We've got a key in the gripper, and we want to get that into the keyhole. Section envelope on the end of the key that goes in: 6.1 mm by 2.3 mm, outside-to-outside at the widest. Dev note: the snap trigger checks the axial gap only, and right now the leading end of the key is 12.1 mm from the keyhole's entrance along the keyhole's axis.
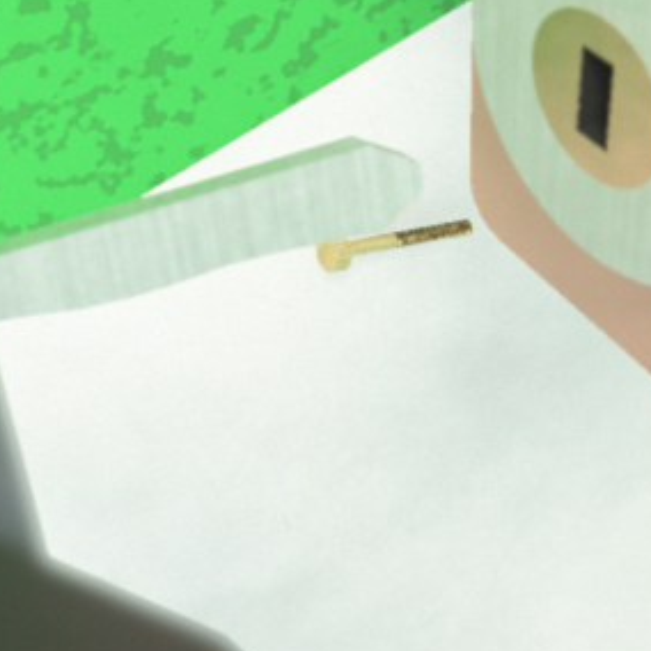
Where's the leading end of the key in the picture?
[413, 171]

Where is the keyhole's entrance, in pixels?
[595, 98]

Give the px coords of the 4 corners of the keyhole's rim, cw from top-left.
[582, 43], [615, 65], [607, 153], [576, 130]

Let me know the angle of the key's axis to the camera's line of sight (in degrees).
69

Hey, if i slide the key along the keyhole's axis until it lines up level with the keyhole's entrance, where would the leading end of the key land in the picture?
[597, 99]

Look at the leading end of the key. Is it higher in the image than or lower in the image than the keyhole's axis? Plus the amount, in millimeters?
0.1 mm lower

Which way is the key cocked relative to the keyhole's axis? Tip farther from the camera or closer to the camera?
closer

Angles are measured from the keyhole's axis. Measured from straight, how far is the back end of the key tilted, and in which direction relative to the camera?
2°, away from the camera

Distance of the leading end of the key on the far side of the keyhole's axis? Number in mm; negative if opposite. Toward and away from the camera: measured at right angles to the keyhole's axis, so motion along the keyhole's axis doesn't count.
-0.2

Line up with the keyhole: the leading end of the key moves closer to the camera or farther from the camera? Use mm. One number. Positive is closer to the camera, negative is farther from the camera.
-0.2

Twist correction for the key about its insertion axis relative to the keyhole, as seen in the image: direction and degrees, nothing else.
clockwise 16°

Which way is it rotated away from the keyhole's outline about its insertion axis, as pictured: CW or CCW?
CCW

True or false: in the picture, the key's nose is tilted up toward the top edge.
False

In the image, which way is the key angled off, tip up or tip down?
Tip down
